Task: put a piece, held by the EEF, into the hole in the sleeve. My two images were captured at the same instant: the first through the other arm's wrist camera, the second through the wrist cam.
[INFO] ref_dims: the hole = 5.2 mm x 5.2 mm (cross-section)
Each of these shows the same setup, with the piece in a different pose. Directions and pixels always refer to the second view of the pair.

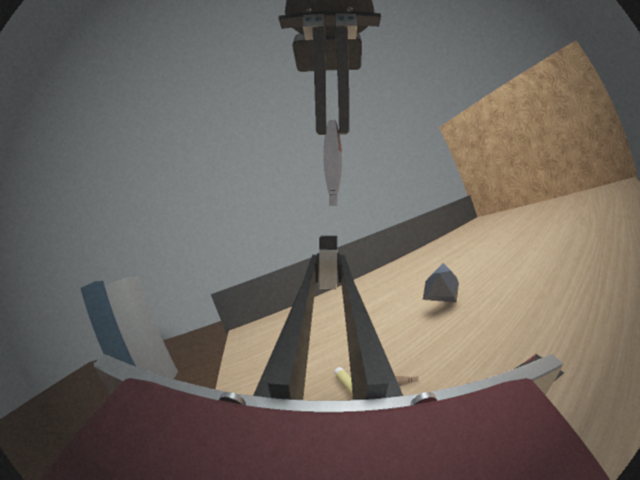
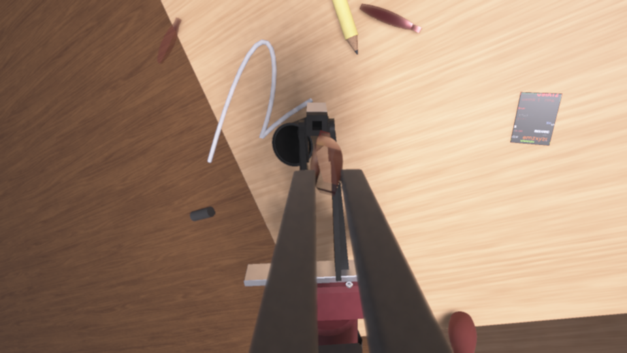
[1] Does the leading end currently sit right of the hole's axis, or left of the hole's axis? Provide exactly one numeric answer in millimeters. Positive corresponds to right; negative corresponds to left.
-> 3
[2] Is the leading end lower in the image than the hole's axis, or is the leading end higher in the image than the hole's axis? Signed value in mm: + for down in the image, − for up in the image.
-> 0
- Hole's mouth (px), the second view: x=317, y=125
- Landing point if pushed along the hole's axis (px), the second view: x=322, y=125

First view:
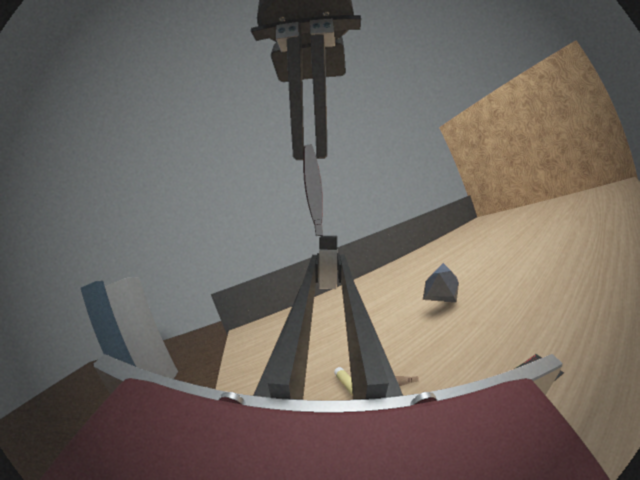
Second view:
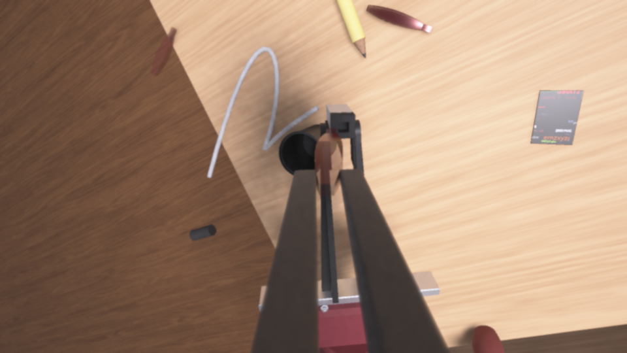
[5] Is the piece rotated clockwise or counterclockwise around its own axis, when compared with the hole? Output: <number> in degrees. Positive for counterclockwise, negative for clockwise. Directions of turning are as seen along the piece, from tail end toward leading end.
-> 0
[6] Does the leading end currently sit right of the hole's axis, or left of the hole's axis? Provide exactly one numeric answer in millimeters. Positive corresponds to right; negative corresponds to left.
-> -6
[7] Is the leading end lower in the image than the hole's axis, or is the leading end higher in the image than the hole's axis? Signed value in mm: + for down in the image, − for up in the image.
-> 2
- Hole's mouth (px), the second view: x=343, y=127
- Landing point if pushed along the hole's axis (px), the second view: x=331, y=132

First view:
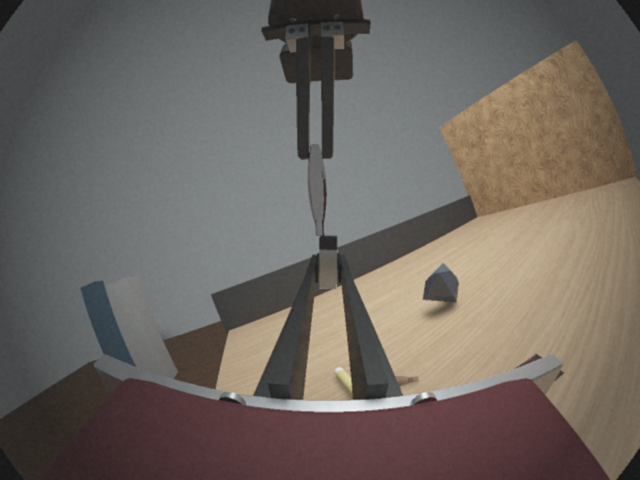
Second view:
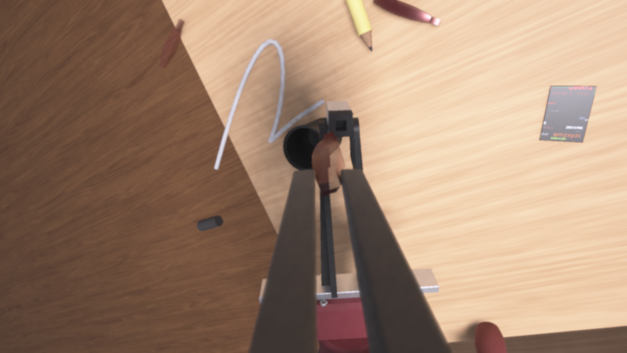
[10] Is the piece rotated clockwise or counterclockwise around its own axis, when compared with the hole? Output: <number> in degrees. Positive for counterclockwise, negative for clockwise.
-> 18
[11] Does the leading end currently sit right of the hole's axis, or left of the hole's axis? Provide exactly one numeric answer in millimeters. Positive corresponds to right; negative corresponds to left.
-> -6
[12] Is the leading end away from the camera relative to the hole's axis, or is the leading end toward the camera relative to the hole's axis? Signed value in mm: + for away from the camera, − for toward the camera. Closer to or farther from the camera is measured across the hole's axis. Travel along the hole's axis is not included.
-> 4
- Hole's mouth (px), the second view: x=341, y=125
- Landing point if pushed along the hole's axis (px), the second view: x=330, y=137

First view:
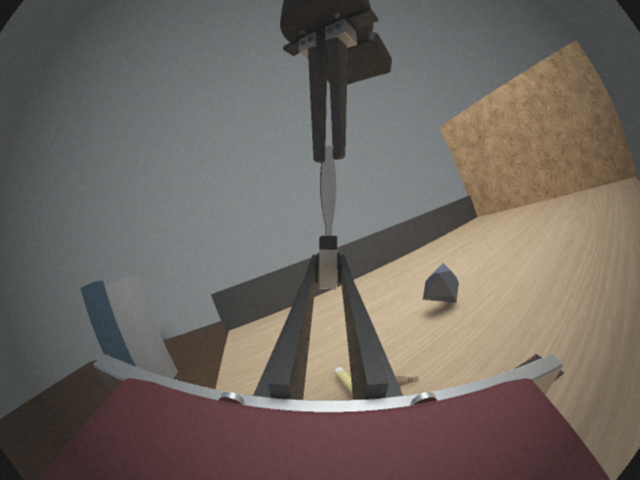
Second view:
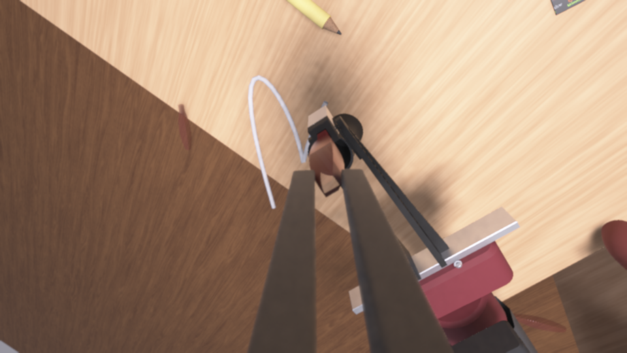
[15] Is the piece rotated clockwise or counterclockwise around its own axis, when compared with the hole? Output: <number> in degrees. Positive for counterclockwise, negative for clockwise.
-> 0
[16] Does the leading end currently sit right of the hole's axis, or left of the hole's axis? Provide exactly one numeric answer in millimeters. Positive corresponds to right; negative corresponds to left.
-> 0
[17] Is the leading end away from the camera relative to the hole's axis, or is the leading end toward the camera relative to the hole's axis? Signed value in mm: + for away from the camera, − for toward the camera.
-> 0
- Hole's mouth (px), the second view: x=323, y=135
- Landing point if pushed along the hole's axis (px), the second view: x=323, y=135

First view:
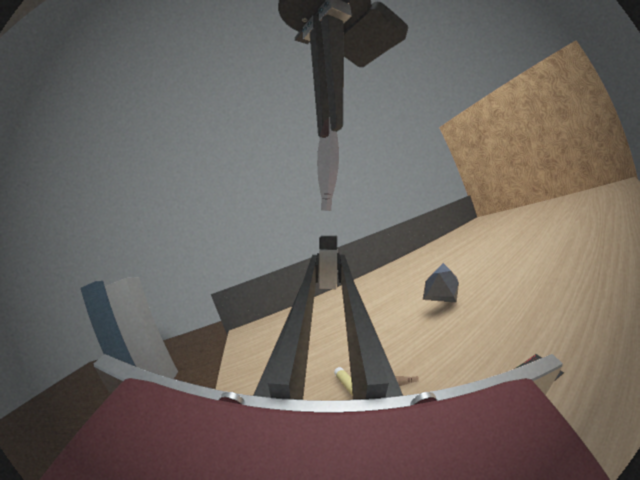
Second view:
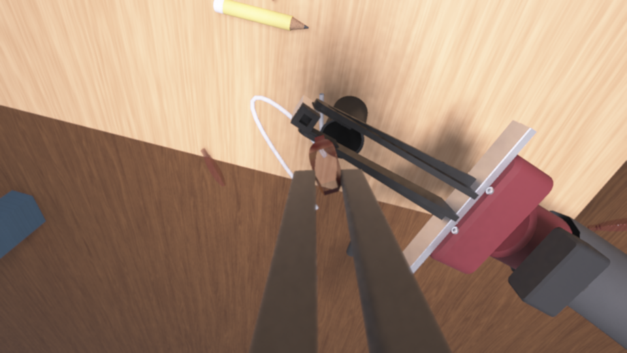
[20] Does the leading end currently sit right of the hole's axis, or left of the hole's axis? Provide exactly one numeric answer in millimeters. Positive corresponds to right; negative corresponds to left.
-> 7
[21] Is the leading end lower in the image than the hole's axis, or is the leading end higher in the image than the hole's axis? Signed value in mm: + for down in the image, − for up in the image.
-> 6
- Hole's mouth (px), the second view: x=305, y=120
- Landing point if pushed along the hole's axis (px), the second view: x=319, y=132

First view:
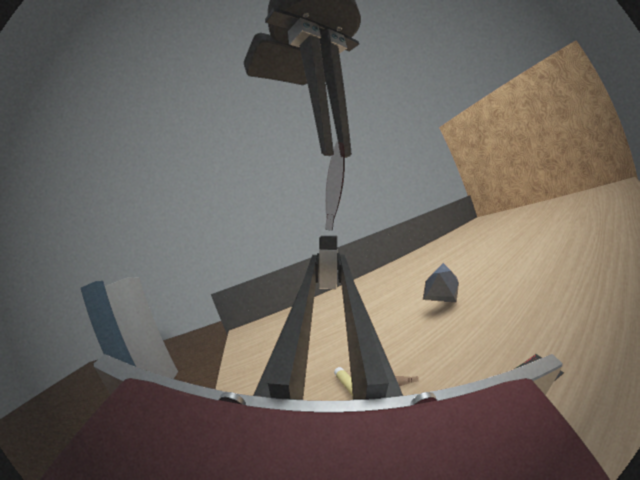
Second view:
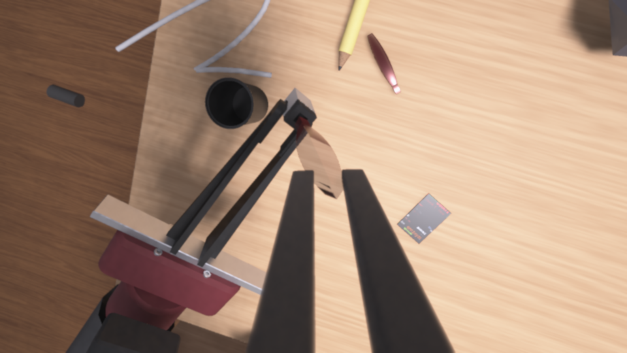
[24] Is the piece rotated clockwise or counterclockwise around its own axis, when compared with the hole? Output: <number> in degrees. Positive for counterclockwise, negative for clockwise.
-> 10
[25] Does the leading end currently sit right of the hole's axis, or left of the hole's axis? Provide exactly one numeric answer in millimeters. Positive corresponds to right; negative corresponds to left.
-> 0
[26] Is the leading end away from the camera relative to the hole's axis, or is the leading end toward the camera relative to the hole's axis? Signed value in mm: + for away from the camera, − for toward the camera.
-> 0
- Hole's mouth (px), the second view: x=300, y=119
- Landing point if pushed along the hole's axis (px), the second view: x=300, y=119
